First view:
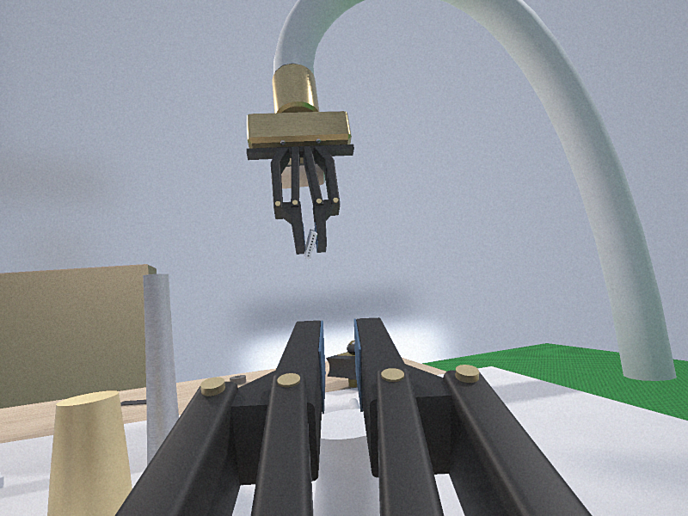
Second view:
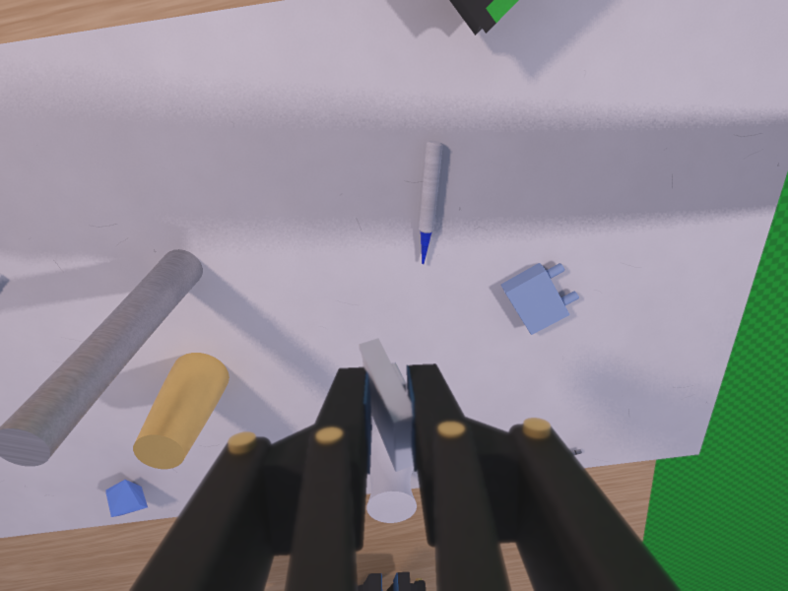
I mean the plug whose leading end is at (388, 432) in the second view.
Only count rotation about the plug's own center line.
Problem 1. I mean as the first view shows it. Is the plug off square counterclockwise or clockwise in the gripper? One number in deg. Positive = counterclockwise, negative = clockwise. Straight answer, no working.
-19
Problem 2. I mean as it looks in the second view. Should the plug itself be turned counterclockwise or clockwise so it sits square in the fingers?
Clockwise
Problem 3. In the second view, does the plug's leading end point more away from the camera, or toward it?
Away
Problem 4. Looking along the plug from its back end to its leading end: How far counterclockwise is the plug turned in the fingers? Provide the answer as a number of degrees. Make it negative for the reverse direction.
19
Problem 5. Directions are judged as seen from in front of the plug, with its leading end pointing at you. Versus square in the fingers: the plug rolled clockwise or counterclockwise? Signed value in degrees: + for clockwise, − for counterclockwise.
19
